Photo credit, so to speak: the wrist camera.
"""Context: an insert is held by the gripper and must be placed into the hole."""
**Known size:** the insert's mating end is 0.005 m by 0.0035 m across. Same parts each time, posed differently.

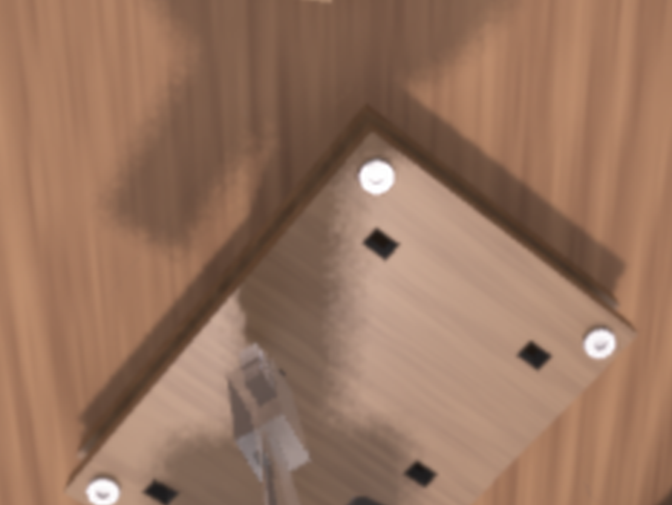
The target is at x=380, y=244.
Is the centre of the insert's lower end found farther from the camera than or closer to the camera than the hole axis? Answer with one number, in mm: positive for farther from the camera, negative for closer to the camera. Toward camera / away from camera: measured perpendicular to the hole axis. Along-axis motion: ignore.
19.9
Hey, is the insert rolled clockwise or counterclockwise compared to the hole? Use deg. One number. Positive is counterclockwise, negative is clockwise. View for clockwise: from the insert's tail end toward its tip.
-24
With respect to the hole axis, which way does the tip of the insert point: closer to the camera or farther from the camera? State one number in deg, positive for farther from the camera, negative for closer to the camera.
9
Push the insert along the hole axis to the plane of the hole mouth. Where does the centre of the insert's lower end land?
x=254, y=348

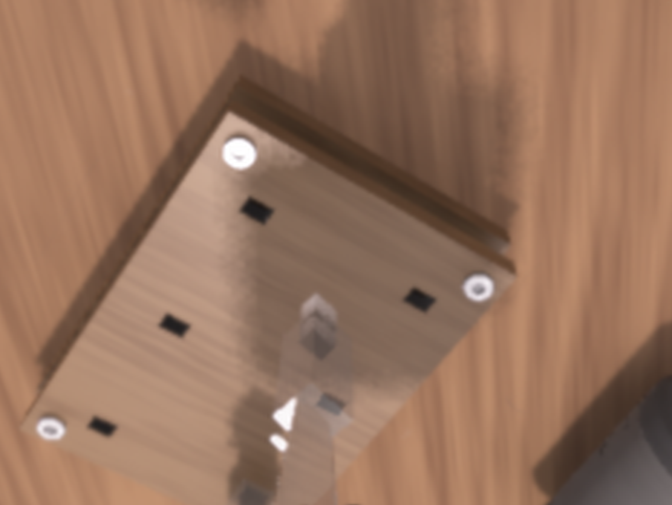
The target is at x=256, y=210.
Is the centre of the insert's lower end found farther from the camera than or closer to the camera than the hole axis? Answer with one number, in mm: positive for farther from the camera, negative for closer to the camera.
6.5
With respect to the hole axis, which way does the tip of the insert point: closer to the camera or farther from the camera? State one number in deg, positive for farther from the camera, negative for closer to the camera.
11
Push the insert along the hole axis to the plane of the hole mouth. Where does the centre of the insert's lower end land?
x=325, y=249

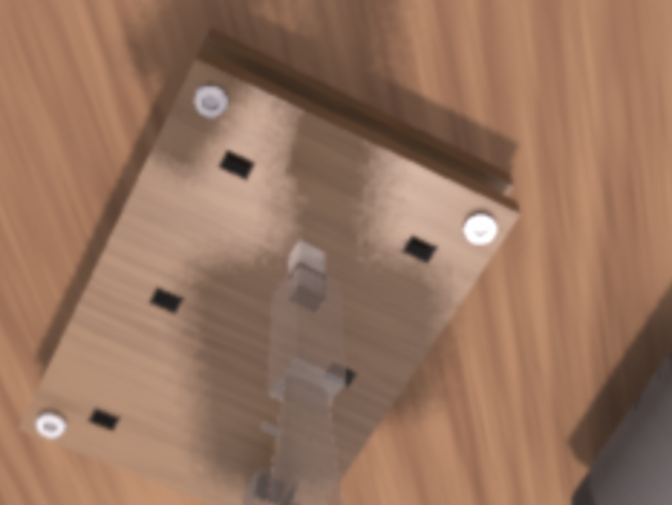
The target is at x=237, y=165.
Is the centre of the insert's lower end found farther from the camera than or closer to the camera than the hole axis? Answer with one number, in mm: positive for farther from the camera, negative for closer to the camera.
7.6
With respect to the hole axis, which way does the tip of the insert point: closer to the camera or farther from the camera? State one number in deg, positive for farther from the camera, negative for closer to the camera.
0
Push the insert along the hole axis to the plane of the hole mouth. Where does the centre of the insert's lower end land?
x=311, y=217

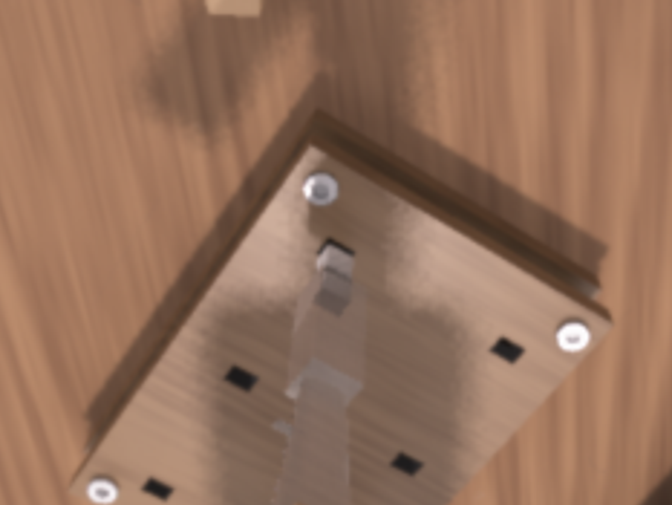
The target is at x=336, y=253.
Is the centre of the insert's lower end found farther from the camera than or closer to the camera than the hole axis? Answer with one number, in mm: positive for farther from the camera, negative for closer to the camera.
0.0
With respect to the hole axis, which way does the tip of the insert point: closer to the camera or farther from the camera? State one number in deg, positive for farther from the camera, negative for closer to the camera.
0
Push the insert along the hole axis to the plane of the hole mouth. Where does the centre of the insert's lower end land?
x=336, y=253

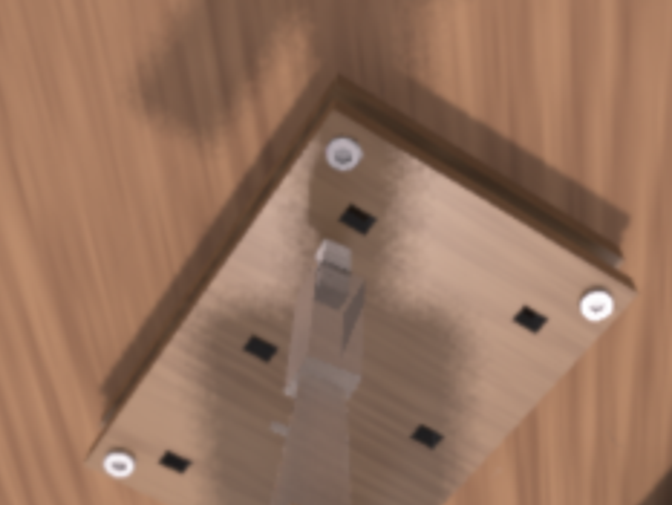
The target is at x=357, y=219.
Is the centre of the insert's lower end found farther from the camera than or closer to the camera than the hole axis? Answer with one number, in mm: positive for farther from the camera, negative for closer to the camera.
5.3
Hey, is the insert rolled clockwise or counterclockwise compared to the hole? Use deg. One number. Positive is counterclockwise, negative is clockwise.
6
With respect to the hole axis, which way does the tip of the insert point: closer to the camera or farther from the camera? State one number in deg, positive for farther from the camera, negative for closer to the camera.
-1
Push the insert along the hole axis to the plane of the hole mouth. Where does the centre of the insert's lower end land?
x=334, y=244

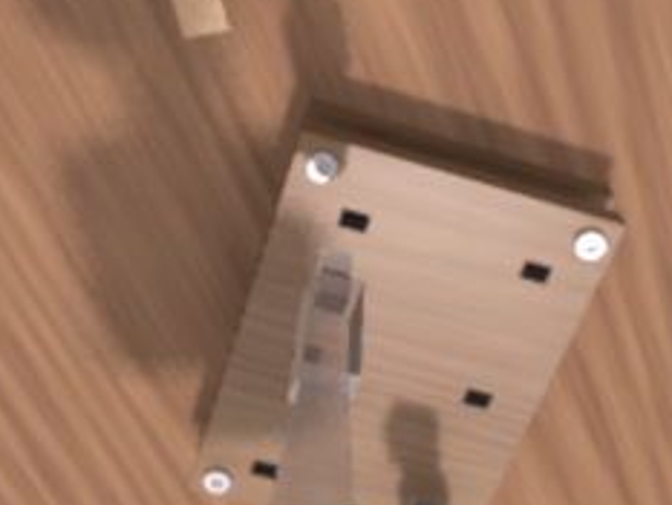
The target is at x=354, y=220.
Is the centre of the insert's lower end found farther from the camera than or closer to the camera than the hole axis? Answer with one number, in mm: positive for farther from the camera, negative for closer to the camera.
-3.3
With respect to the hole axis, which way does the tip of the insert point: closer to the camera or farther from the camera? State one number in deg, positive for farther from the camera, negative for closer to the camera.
0
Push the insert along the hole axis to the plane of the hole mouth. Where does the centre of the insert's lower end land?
x=340, y=204
